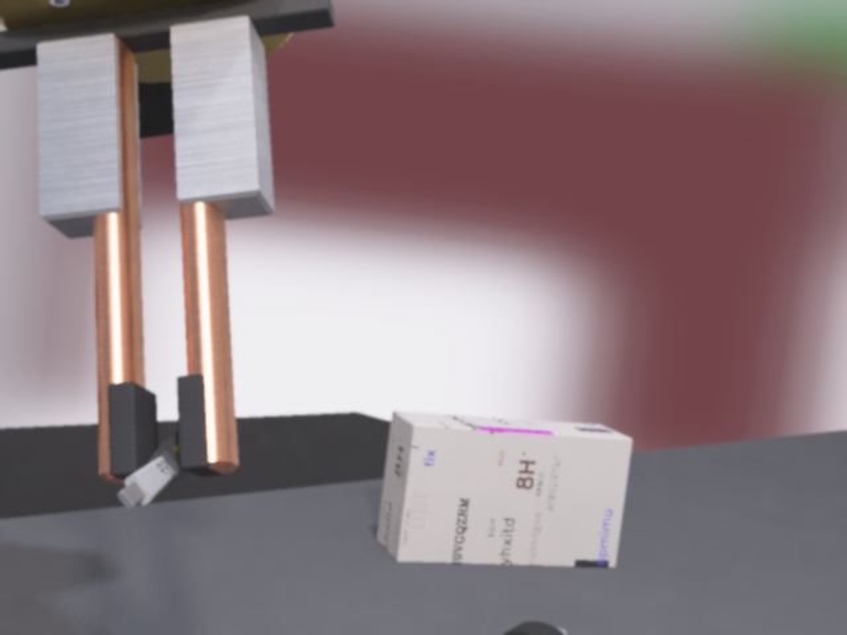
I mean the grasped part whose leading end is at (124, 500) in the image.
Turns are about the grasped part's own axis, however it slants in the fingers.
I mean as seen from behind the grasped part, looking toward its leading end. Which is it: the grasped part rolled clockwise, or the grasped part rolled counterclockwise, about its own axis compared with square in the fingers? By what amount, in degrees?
clockwise, 31°
